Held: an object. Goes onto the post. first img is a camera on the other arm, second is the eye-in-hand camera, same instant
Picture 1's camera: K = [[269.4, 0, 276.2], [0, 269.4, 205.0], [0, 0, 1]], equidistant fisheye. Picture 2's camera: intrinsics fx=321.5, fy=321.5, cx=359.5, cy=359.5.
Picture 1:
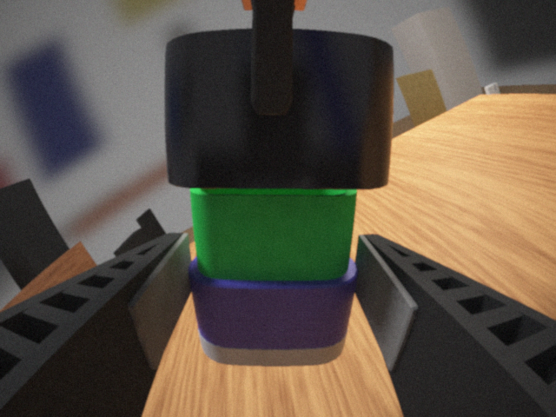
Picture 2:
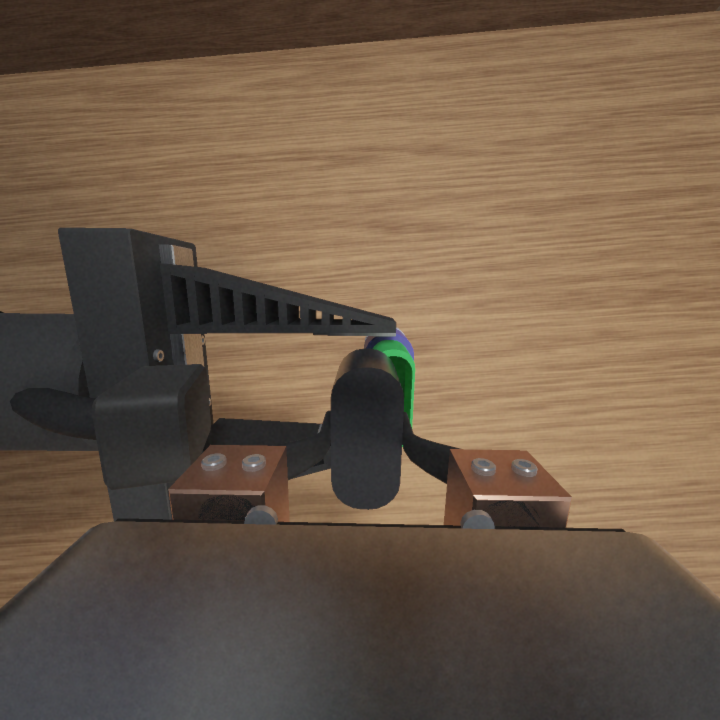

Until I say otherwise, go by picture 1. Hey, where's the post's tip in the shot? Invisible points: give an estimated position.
[273, 187]

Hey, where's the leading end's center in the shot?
[278, 177]

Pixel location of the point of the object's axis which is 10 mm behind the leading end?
[279, 130]

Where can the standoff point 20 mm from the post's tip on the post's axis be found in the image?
[274, 108]

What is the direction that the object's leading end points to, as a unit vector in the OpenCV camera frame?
[-0.01, 0.96, 0.29]

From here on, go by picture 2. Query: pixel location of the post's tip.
[392, 401]

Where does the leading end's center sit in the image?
[366, 407]

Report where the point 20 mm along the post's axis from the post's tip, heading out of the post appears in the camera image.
[397, 422]

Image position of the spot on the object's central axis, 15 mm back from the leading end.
[366, 424]

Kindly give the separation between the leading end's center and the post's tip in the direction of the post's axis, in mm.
5

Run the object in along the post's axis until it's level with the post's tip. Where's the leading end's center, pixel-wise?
[366, 403]

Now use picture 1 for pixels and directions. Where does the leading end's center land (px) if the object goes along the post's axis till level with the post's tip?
[278, 198]
